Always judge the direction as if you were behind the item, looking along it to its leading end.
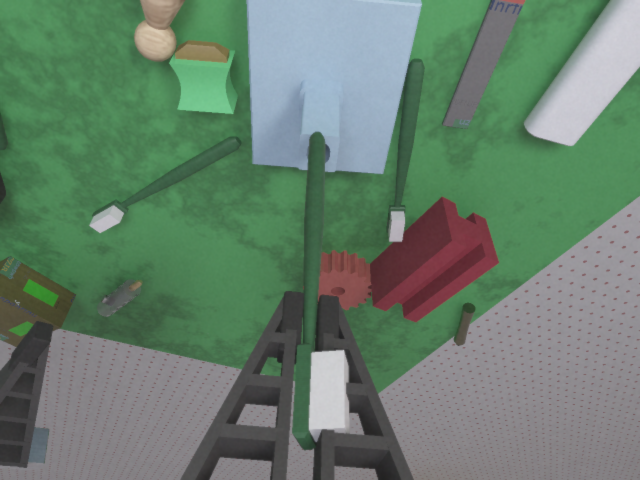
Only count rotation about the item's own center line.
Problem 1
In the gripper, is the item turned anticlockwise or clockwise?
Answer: anticlockwise
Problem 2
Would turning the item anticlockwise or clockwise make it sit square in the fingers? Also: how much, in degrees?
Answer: 18.2 degrees clockwise
